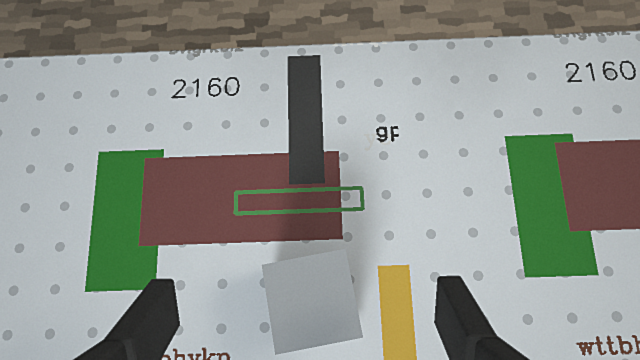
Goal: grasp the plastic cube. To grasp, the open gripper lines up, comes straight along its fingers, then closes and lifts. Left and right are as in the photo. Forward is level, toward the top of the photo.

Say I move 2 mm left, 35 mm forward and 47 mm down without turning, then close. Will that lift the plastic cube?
No.

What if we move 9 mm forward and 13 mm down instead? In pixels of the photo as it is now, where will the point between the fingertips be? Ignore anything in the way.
(307, 276)

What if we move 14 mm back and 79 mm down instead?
(313, 317)
